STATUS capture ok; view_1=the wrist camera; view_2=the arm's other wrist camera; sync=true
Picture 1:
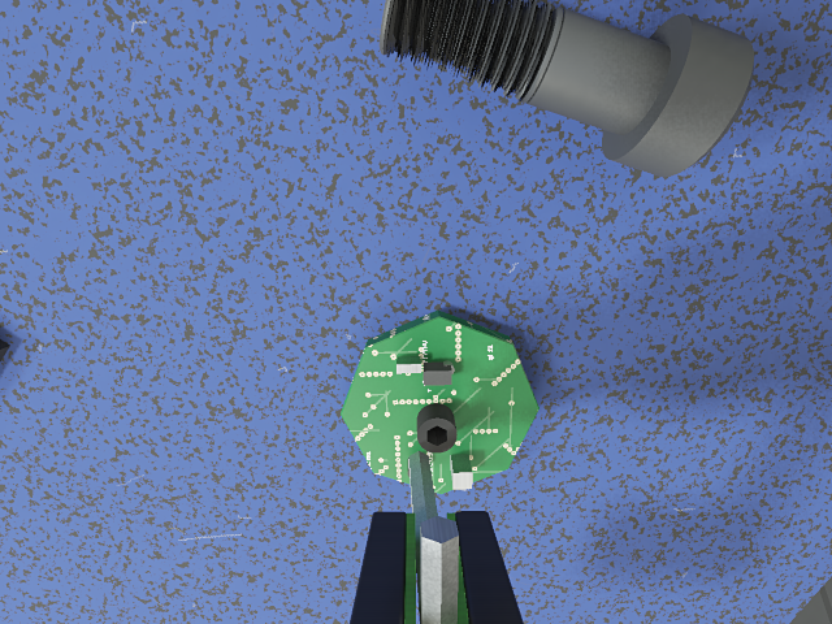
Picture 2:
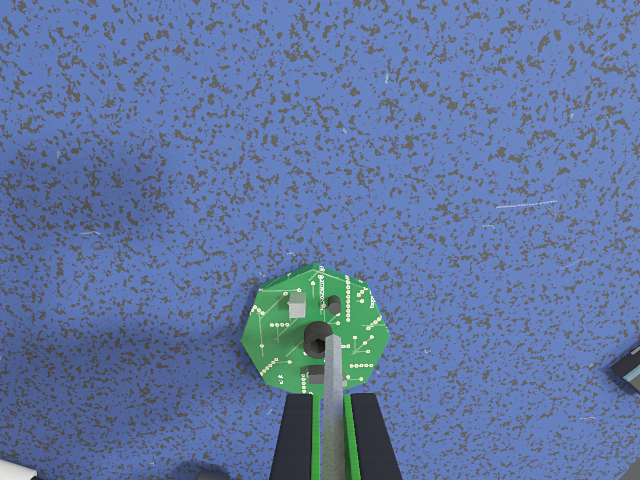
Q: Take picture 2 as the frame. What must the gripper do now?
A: Swing the gripped part's tail end 3 deg right and 6 deg toward the camera, pivoting on its leading end. Move the gripped part 5.6 mm left and 5.0 mm away from the camera. Then slide it straight in.
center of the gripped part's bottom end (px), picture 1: (418, 460)
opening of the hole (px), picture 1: (437, 435)
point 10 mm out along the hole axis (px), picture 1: (439, 457)
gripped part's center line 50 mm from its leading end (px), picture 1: (435, 610)
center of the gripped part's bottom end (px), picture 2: (333, 340)
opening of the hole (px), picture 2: (318, 346)
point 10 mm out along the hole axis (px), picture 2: (318, 363)
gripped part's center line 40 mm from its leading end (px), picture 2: (333, 446)
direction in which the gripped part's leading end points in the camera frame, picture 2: [0.04, -0.40, 0.92]
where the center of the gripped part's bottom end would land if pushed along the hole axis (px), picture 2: (332, 334)
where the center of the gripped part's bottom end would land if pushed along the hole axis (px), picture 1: (418, 451)
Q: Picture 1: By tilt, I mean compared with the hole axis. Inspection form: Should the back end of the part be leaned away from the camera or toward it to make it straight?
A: The back end should be leaned 6° away from the camera.
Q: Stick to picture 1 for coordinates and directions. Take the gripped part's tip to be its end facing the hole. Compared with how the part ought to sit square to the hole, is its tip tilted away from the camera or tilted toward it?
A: Away from the camera
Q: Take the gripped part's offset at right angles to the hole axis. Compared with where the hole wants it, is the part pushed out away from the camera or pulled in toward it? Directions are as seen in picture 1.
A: Pushed out
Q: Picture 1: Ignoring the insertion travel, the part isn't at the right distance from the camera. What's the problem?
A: It's too far from the camera.
